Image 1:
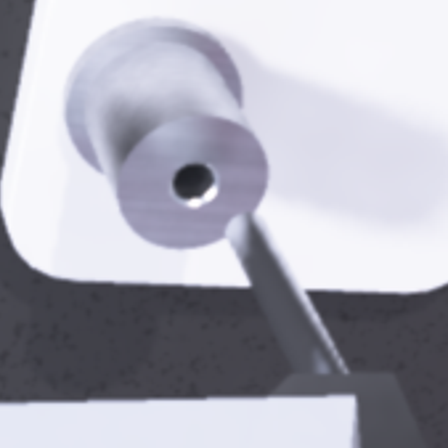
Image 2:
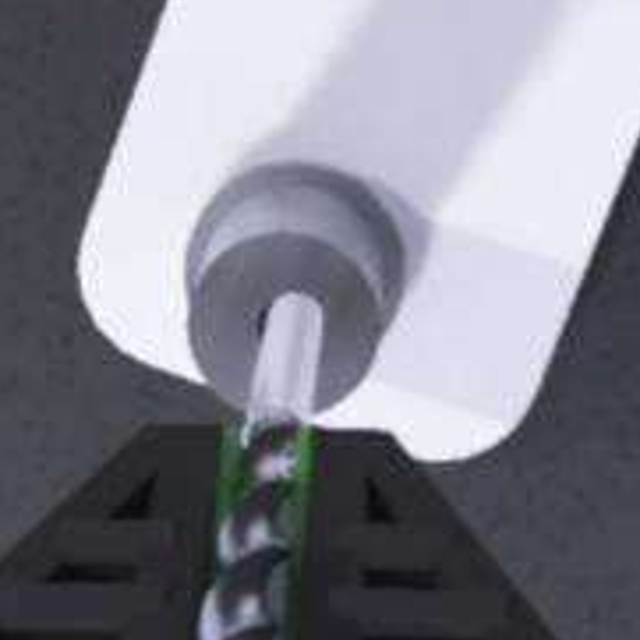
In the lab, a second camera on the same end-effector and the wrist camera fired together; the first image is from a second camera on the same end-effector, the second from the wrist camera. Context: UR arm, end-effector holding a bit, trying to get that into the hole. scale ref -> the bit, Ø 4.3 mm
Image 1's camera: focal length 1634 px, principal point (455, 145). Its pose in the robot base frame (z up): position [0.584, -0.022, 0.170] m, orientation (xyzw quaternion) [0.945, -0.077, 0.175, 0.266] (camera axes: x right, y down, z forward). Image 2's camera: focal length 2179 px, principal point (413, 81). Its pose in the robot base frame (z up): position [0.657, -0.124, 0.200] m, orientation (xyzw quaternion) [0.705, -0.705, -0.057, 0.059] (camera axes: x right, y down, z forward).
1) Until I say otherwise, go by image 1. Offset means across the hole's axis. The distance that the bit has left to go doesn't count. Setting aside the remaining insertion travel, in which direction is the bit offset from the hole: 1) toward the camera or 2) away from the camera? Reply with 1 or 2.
2
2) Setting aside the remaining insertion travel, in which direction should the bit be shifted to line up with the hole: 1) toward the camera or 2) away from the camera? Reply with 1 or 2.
1
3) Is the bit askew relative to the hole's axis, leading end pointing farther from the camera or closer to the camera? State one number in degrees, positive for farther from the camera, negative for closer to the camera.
-0.2
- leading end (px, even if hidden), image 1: (245, 228)
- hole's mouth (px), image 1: (194, 184)
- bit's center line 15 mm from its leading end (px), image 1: (288, 310)
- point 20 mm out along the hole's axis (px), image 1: (246, 288)
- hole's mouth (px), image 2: (283, 327)
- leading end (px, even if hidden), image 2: (295, 317)
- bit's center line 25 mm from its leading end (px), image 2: (278, 417)
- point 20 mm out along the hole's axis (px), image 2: (268, 402)
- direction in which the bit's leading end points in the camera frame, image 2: [-0.01, -0.16, 0.99]
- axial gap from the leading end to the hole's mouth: 8.1 mm
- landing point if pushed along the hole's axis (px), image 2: (300, 291)
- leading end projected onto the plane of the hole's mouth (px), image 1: (224, 188)
